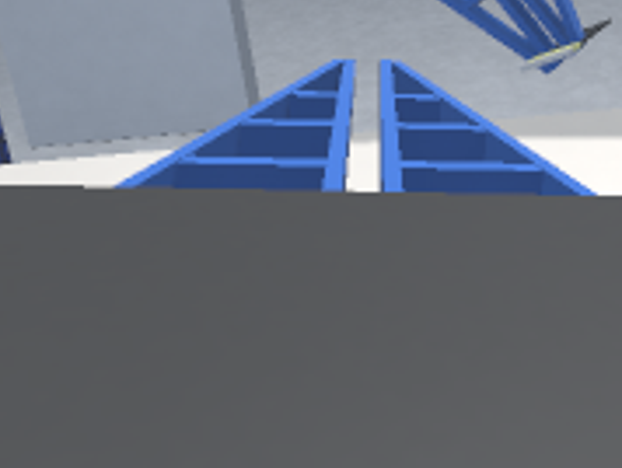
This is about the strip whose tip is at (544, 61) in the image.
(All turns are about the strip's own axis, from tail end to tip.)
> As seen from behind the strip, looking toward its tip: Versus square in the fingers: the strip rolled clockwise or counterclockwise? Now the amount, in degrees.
17° counterclockwise
